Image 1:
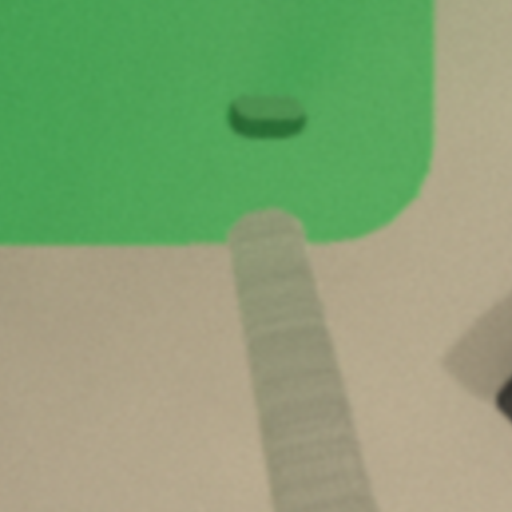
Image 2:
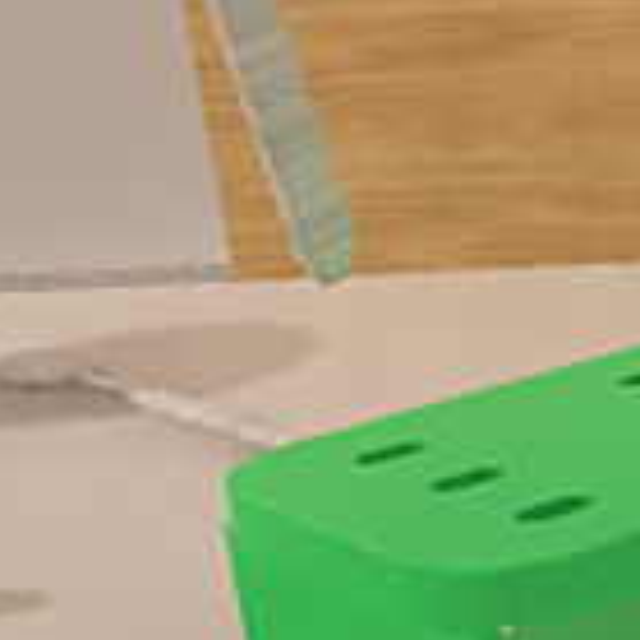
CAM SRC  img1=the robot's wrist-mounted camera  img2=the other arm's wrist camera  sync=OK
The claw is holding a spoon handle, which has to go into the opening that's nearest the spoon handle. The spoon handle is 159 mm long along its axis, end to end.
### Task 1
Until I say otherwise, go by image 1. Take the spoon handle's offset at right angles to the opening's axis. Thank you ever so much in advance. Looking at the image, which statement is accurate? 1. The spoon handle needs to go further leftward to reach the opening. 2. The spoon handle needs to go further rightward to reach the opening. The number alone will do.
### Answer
1

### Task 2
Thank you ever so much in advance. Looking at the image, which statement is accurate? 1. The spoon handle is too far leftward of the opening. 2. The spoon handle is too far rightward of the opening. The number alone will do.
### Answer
2

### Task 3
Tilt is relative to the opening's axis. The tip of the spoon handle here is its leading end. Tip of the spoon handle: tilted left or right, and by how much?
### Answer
Left by 10°

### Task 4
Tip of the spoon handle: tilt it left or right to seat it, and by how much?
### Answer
Right by 10°

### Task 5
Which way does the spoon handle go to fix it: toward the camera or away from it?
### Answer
Toward the camera, 3.6 mm.

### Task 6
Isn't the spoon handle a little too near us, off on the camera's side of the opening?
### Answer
No

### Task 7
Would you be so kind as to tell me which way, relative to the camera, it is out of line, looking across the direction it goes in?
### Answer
Away from the camera

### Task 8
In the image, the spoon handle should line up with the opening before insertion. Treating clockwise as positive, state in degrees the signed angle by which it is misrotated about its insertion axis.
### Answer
-7°

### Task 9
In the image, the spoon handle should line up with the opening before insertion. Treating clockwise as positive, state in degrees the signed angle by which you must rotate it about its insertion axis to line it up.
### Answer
+7°

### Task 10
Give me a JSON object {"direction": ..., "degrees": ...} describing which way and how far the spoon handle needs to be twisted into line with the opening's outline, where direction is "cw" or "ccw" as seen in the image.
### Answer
{"direction": "cw", "degrees": 7}
